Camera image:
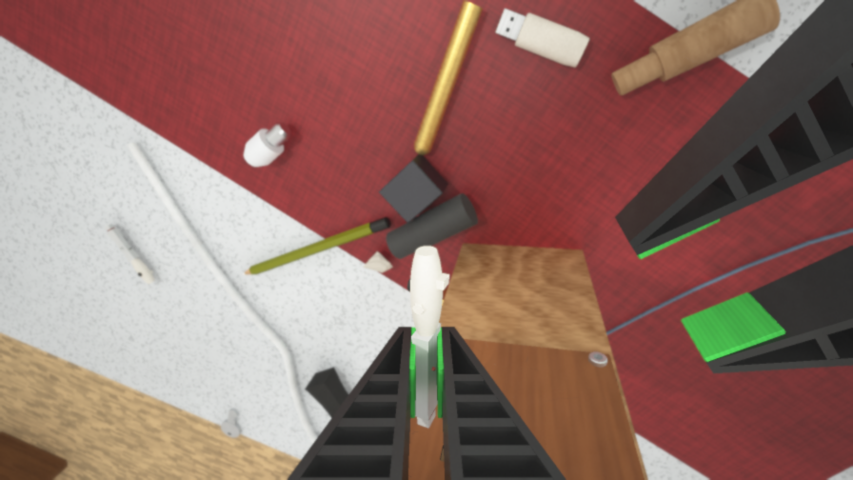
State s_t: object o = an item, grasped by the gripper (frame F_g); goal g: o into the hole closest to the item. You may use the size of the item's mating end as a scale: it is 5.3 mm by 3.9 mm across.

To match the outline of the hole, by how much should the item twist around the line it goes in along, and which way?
Anticlockwise, 11.5°.
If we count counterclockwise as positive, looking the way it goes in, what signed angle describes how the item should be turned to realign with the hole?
11.5°
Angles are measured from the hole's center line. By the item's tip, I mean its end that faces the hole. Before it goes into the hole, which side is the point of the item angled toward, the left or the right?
It's angled toward the left.
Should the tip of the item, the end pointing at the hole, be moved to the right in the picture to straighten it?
Yes
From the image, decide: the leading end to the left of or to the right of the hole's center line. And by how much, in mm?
6.4 mm left
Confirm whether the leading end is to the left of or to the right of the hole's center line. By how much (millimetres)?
6.4 mm left
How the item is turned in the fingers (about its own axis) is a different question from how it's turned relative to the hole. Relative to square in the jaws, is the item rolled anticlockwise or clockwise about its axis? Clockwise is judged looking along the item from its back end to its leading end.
Clockwise
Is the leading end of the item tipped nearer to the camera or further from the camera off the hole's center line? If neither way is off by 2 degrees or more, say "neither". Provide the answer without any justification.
neither
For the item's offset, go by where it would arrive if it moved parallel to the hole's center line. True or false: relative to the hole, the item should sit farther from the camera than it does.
False
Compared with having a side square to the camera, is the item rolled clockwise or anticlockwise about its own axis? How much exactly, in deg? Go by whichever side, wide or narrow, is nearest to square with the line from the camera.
23.8 degrees clockwise
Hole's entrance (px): (448, 453)
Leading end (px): (426, 419)
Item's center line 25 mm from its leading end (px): (426, 353)
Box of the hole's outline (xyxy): [439, 444, 457, 463]
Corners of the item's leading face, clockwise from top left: (424, 411), (435, 415), (428, 428), (416, 424)
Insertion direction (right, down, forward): [0.04, 0.91, 0.40]
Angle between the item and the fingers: 90.0 degrees
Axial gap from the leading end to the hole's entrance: 11.5 mm
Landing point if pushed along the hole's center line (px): (427, 447)
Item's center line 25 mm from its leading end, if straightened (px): (423, 353)
